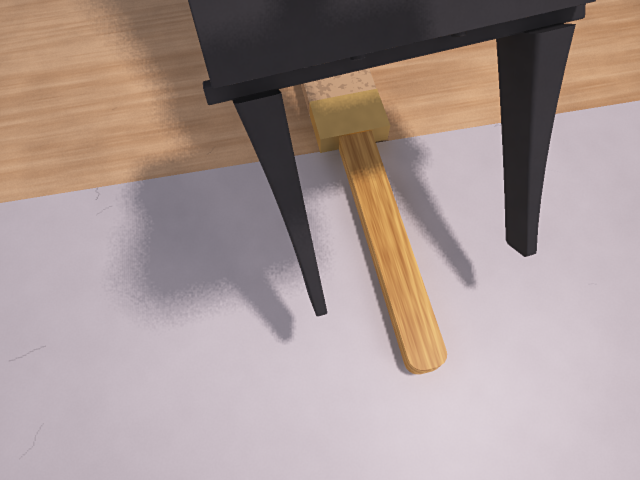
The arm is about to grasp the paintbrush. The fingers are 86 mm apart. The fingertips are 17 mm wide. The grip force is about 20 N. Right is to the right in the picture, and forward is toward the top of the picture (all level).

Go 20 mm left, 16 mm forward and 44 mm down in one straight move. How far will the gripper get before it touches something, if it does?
About 41 mm
